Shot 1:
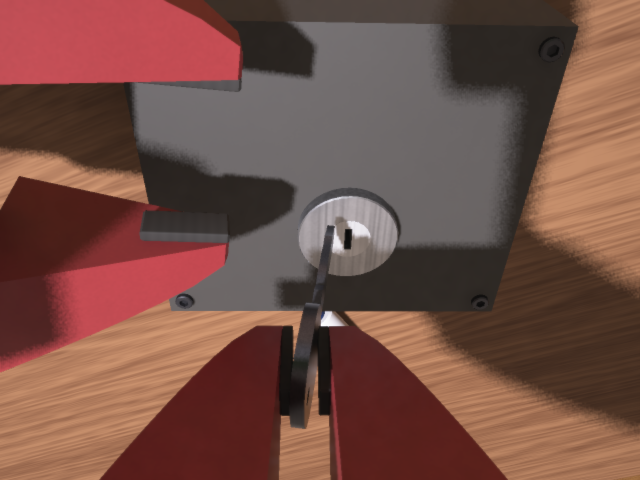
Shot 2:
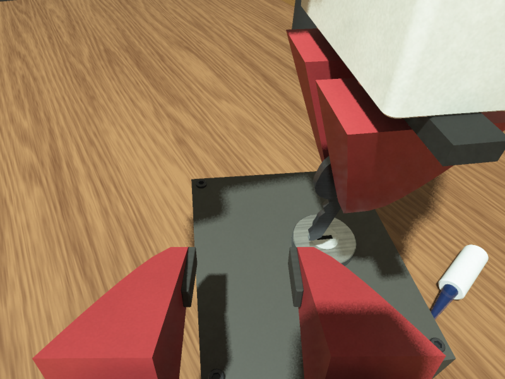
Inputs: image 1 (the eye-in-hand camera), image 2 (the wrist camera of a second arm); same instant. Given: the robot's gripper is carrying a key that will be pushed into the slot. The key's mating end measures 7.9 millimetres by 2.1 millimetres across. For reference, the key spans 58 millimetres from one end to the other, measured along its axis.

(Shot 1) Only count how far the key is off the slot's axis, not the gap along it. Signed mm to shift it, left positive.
-4.8 mm
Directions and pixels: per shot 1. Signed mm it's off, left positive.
4.8 mm
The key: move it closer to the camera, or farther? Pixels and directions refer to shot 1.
Farther
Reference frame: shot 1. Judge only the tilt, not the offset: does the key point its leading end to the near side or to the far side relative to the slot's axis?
near side
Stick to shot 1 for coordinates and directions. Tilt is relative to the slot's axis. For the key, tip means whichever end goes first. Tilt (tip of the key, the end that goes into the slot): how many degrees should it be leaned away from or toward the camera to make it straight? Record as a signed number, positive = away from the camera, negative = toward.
6°
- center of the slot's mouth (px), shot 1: (348, 239)
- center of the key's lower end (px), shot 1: (331, 228)
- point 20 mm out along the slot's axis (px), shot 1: (352, 283)
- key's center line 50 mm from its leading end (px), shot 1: (303, 383)
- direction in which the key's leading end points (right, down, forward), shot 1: [0.14, -0.69, 0.71]
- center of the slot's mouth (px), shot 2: (324, 237)
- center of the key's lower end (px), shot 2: (310, 238)
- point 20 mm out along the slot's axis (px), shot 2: (333, 209)
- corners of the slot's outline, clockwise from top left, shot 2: (315, 236), (331, 234), (332, 238), (317, 240)
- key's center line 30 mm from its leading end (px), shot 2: (334, 200)
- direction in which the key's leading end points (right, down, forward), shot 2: [-0.19, 0.61, 0.77]
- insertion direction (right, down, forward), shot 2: [-0.05, 0.72, 0.69]
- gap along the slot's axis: 8.0 mm
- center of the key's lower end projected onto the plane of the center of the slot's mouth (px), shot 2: (307, 249)
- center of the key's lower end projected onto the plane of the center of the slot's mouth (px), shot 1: (330, 212)
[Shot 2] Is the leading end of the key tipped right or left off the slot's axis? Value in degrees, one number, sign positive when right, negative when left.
-10
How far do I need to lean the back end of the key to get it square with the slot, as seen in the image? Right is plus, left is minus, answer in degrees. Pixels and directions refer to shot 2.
-10°
